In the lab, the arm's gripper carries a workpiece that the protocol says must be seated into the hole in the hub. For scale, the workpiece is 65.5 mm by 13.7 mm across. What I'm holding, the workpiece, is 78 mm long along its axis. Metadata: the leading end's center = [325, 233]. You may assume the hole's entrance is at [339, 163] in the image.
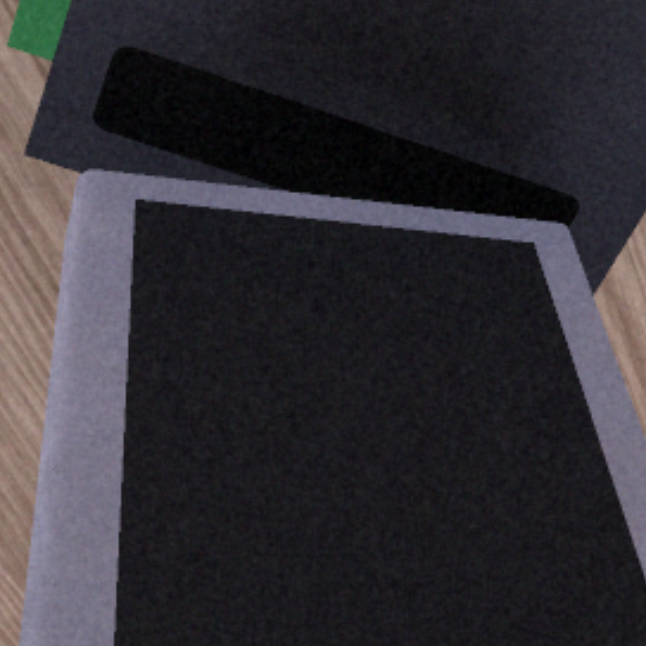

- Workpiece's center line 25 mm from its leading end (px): [347, 389]
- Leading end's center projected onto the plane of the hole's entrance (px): [331, 193]
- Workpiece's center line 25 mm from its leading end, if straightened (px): [306, 381]
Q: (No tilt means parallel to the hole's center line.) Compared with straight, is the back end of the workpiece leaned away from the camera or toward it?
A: Away from the camera
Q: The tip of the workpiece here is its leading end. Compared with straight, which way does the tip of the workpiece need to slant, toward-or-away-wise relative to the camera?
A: Away from the camera
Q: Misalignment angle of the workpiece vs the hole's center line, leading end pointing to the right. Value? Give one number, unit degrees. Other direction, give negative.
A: -11
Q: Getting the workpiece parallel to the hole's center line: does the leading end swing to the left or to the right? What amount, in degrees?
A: 11° right
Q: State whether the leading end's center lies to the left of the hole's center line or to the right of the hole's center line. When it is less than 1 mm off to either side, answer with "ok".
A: ok
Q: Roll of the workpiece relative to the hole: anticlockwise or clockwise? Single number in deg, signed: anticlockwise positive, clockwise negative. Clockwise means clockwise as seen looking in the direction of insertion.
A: 5
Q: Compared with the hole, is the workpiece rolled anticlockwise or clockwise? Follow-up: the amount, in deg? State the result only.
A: 5° anticlockwise
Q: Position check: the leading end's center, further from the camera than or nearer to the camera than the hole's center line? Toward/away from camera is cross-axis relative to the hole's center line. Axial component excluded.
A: Further
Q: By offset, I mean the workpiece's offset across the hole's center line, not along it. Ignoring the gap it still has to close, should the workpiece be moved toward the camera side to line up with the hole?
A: Yes
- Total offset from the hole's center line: 0.5 cm
